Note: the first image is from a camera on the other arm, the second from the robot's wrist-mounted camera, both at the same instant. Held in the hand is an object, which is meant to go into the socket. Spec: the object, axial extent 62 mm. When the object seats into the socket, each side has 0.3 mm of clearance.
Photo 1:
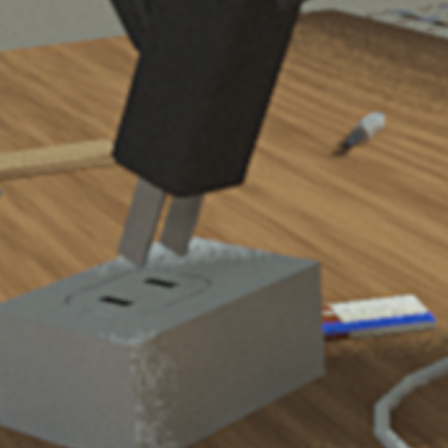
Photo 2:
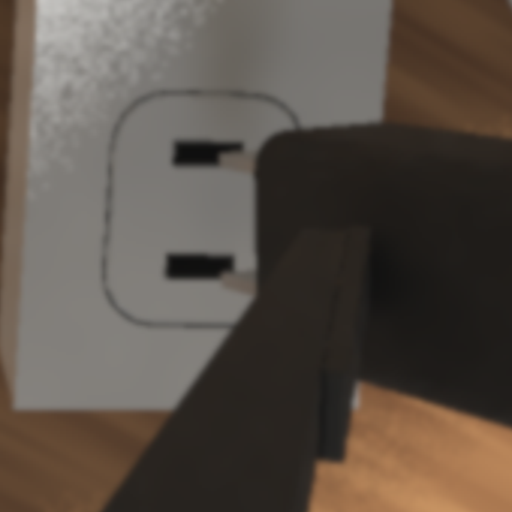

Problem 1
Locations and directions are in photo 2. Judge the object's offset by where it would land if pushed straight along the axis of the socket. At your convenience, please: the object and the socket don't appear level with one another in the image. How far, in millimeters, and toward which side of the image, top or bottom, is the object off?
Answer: Toward the top, 1.0 mm

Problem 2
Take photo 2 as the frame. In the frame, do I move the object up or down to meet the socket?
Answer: down

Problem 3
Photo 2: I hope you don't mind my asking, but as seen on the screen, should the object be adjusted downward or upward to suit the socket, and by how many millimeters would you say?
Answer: Downward, 1.0 mm

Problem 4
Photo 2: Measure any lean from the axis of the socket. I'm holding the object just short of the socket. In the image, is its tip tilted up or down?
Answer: Down

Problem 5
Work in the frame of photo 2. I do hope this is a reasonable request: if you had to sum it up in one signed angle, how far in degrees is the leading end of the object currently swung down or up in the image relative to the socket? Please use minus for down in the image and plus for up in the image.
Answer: -6°

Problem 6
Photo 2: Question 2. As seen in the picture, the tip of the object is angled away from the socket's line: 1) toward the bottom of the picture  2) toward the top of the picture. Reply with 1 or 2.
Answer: 1

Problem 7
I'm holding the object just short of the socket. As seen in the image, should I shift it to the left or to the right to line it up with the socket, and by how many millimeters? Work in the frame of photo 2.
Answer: To the left, 3.2 mm

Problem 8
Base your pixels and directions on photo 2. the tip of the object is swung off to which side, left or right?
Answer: left

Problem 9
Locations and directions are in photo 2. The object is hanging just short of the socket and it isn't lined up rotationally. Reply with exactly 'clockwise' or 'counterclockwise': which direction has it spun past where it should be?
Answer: counterclockwise
